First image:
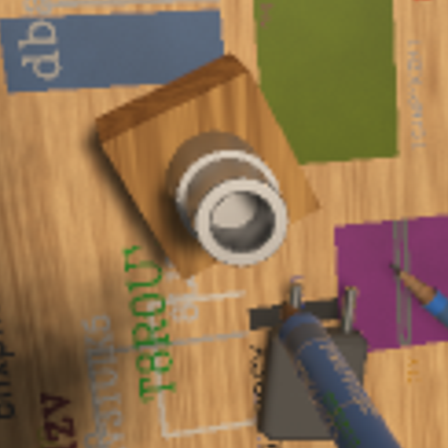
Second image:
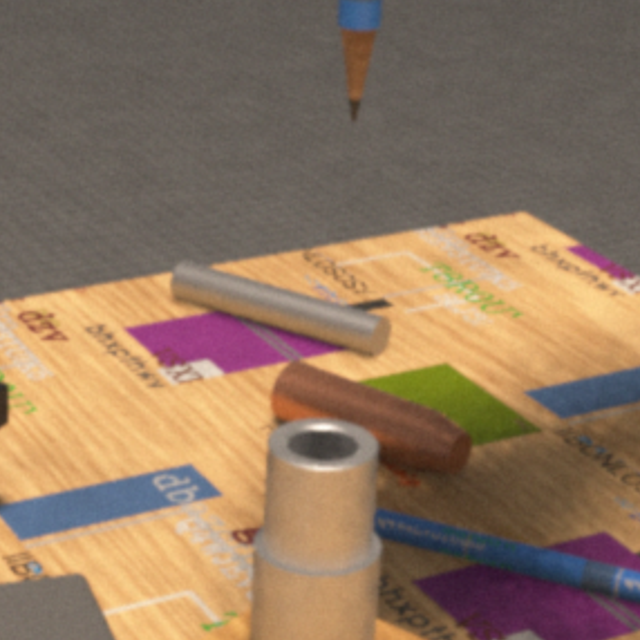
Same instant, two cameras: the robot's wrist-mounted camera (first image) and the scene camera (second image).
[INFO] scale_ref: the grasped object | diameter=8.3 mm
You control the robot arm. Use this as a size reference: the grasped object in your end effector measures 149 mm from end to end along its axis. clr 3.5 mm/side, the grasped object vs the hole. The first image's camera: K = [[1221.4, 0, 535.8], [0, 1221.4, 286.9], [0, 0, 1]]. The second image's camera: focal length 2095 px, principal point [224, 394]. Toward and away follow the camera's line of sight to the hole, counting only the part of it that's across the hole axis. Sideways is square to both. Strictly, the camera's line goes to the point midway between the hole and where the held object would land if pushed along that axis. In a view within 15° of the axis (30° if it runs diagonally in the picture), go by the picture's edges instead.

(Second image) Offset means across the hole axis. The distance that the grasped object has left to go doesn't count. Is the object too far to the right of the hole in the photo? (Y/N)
Y

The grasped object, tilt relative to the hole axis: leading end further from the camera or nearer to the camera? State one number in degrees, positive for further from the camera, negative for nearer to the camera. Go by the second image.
0
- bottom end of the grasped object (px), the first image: [283, 302]
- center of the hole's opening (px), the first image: [242, 222]
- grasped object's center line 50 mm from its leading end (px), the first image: [336, 393]
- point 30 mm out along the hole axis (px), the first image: [261, 254]
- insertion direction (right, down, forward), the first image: [-0.36, -0.29, 0.89]
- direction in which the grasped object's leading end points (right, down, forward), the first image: [-0.36, -0.29, 0.89]
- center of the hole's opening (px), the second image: [323, 442]
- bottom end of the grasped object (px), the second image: [353, 121]
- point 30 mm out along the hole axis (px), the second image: [330, 312]
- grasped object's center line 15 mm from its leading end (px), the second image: [357, 47]
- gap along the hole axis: 71.0 mm
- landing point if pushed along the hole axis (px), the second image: [335, 443]
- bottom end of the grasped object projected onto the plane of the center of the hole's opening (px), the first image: [234, 217]
